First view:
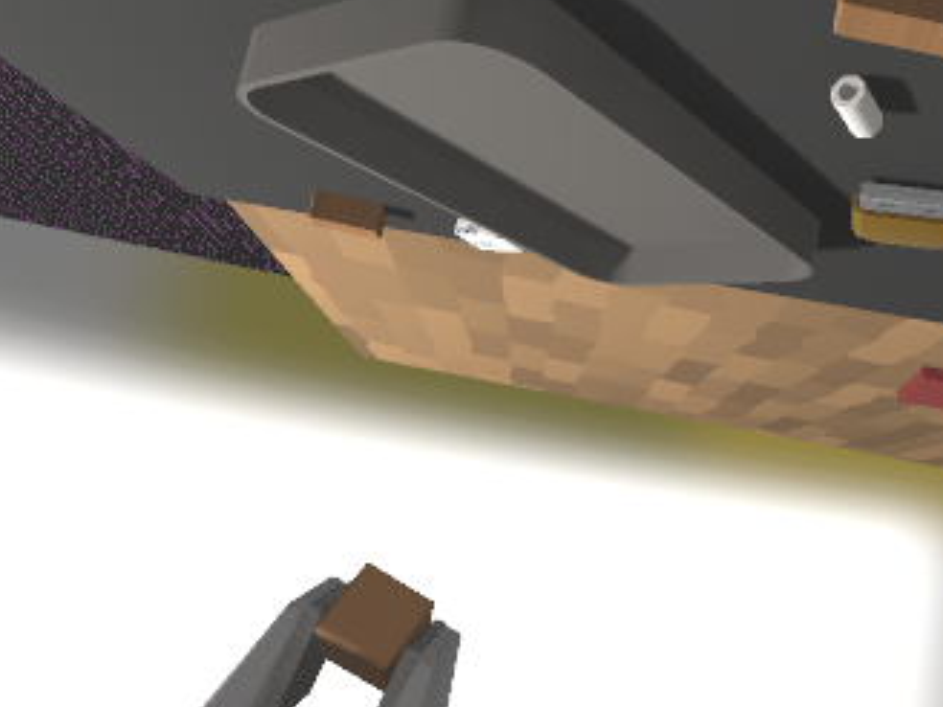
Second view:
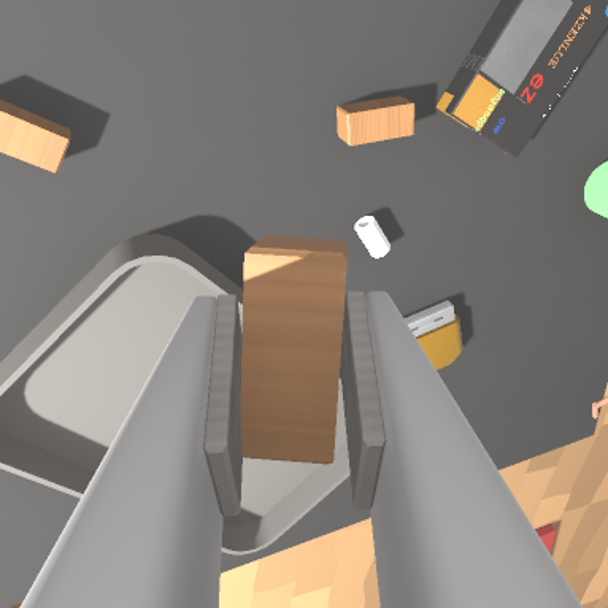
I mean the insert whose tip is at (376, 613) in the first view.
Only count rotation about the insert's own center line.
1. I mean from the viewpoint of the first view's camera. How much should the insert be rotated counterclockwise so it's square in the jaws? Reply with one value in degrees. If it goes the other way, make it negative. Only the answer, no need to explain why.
6.3
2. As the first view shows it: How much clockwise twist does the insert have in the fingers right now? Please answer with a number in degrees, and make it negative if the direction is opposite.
6.3
